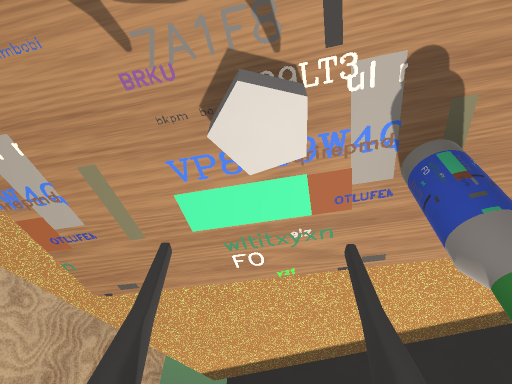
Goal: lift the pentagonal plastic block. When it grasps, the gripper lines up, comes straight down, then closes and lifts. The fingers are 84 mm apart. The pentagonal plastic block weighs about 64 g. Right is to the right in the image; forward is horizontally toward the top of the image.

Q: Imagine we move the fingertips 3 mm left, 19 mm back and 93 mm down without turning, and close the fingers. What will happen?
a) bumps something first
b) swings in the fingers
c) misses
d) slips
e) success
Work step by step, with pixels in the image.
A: Open fingertips: [200, 166] and [310, 167]
Their height above the table: 15 mm
Way in: clear.
The fingers overlap it by 7 mm from their tips.
They meet a corner or a slope.
That's too steep for friction to hold.
Answer: d

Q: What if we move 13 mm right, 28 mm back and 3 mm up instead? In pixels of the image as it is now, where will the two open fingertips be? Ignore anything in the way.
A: [202, 285] and [360, 286]

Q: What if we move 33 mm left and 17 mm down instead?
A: [116, 221] and [276, 222]
